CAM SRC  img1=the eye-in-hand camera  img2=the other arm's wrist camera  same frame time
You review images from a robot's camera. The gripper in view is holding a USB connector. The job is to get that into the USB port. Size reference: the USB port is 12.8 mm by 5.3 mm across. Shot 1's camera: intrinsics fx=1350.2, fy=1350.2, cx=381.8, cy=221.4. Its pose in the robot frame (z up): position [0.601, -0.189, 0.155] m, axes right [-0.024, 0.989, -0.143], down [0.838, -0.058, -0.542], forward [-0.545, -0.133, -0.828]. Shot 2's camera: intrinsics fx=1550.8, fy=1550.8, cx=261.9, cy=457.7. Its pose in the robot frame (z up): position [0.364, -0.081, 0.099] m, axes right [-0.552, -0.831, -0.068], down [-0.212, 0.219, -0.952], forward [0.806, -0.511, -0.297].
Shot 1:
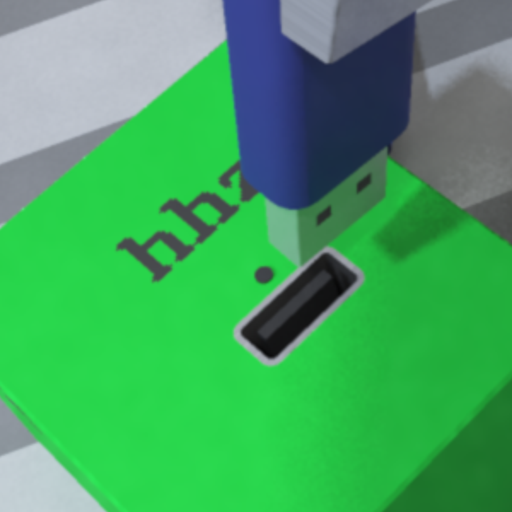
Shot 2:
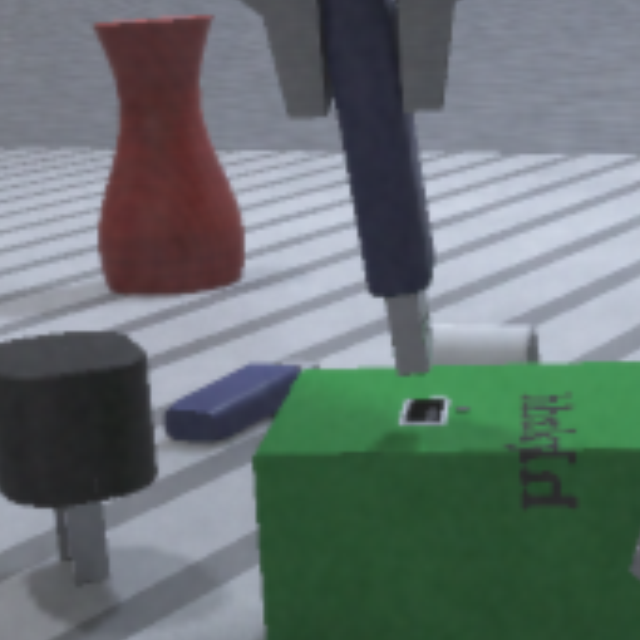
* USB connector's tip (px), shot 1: [328, 219]
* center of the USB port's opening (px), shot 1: [299, 305]
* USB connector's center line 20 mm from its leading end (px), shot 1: [325, 88]
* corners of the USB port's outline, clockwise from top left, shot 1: [237, 332], [325, 250], [360, 277], [271, 362]
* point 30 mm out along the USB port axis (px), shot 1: [230, 130]
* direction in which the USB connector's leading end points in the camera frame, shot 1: [-0.02, 0.56, 0.83]
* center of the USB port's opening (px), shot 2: [424, 411]
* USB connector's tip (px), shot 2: [416, 359]
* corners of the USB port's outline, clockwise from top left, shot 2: [409, 400], [445, 399], [440, 423], [402, 424]
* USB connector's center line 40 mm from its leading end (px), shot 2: [368, 71]
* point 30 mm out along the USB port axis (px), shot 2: [416, 202]
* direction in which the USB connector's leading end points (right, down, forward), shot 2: [0.19, 0.90, 0.40]
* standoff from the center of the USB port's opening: 9.3 mm
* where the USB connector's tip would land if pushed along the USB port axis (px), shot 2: [418, 423]
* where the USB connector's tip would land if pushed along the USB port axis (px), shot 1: [343, 268]
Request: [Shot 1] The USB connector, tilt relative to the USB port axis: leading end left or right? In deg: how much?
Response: left, 9°
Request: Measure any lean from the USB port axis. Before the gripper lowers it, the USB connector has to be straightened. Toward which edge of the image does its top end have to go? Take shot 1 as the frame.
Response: Left
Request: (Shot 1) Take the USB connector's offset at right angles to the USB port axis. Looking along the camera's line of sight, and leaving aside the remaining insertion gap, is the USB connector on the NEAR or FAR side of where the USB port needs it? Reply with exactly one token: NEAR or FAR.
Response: FAR
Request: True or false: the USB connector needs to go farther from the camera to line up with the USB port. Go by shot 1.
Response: False
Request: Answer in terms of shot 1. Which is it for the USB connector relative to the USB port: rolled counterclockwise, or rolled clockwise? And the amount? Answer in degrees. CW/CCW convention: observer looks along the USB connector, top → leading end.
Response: 0°
